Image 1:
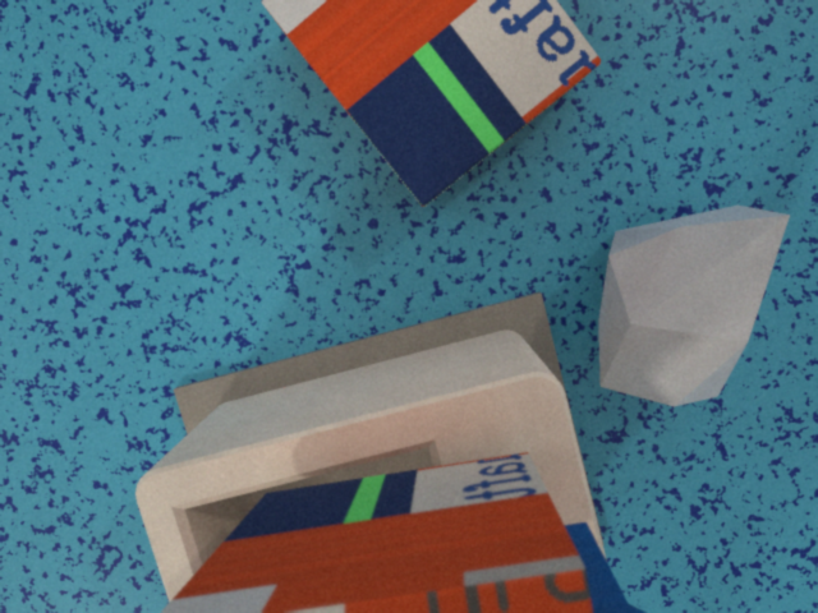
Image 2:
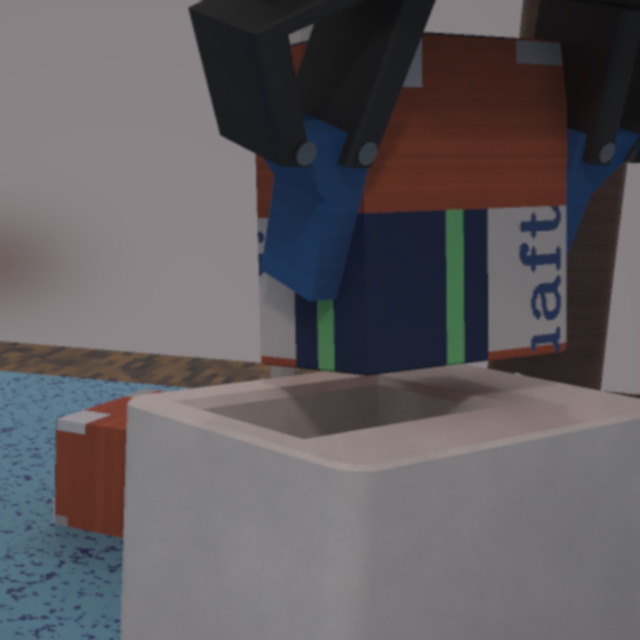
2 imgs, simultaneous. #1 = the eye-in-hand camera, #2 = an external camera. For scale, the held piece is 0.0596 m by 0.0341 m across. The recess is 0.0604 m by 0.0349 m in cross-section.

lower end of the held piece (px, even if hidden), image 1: (408, 546)
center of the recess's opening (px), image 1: (324, 549)
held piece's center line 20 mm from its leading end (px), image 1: (403, 582)
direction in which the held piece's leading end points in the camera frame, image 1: [0.05, -0.03, 1.00]
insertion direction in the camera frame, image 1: [0.02, -0.12, 0.99]
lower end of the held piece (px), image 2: (413, 358)
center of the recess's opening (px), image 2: (345, 402)
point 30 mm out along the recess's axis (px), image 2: (354, 263)
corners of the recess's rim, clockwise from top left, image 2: (186, 402), (378, 376), (500, 403), (303, 435)
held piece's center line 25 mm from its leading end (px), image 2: (412, 245)
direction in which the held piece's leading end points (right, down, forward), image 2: [0.04, 0.99, 0.12]
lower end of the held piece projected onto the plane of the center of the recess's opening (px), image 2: (411, 393)
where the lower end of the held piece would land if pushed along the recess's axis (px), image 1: (409, 531)
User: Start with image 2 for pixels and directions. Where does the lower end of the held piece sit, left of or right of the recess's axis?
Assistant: right
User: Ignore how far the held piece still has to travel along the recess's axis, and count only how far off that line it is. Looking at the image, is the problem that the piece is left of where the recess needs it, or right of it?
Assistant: It's right of it.
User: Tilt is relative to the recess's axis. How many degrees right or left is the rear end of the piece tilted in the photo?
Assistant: 5° left.
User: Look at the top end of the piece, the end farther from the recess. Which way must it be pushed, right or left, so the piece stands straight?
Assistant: Right
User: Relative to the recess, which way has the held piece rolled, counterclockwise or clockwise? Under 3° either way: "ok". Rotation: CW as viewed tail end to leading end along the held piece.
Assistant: clockwise
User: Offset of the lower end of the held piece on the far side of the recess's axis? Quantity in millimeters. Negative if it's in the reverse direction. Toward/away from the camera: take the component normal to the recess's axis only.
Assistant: 15.4
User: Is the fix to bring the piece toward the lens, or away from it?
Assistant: Toward the lens, 15.4 mm.
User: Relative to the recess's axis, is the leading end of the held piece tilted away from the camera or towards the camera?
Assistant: towards
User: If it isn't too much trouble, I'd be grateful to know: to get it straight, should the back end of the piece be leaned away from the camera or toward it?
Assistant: Toward
